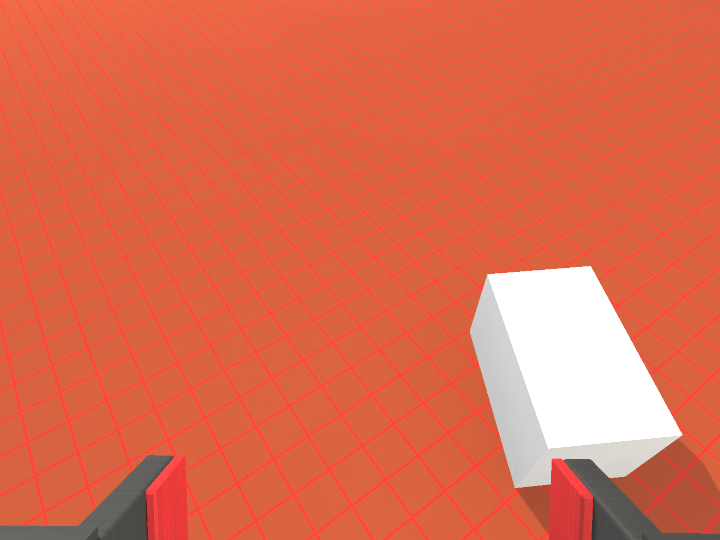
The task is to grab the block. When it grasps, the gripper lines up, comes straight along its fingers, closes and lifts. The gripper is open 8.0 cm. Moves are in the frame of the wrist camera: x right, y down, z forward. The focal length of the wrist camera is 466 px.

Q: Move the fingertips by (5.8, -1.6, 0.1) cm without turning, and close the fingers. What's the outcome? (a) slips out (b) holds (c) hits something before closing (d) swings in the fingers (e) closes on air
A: e

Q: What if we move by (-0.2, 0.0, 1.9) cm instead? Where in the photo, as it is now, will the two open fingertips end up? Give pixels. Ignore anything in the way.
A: (208, 468) and (513, 471)
